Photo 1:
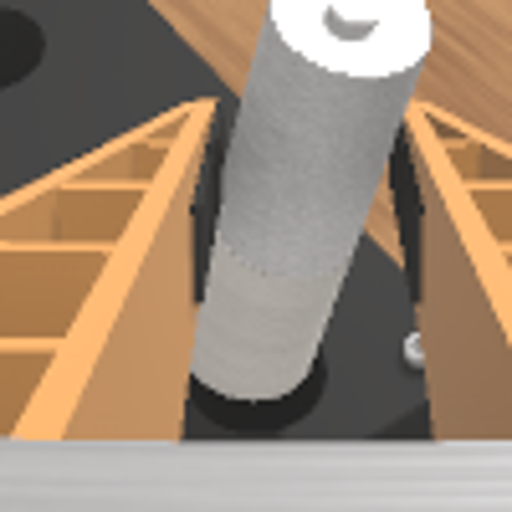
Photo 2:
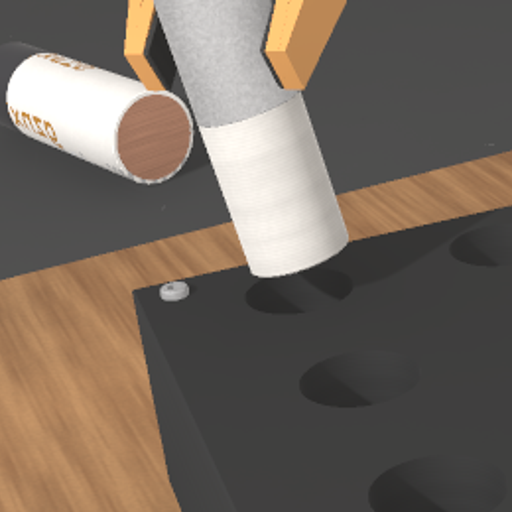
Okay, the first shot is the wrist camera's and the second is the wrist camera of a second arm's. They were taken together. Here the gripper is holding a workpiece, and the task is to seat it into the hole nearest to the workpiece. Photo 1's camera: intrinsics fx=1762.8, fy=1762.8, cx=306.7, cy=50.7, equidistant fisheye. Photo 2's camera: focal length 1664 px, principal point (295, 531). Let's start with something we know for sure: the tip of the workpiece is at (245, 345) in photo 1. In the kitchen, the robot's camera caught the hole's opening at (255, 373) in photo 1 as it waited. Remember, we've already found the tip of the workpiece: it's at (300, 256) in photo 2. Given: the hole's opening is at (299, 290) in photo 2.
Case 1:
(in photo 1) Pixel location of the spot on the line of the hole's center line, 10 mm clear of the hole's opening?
(253, 319)
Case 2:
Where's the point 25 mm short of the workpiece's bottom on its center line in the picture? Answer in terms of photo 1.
(293, 198)
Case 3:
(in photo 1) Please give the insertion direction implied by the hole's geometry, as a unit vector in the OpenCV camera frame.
[0.00, 0.70, 0.71]
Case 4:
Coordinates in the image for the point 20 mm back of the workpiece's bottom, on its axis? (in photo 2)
(252, 118)
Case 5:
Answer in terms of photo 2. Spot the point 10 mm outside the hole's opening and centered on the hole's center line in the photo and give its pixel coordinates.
(289, 223)
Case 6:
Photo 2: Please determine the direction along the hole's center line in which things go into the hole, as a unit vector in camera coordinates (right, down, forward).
[0.13, 0.84, 0.52]
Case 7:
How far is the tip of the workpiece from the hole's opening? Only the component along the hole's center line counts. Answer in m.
0.0052 m
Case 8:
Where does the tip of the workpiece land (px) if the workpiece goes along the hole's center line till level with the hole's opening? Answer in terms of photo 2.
(305, 291)
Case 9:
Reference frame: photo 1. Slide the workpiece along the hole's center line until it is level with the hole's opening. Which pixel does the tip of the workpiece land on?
(246, 373)
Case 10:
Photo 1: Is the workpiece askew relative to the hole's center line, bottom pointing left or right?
left
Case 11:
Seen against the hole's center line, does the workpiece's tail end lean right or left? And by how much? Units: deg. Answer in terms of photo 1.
12° right
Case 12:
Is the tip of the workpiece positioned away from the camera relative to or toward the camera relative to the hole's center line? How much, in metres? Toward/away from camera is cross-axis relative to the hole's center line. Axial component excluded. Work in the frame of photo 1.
0.0001 m away
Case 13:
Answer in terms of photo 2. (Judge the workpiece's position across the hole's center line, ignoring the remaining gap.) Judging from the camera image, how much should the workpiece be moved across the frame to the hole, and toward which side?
0.9 mm toward the left
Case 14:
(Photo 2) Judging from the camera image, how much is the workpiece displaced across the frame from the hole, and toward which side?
0.9 mm toward the right
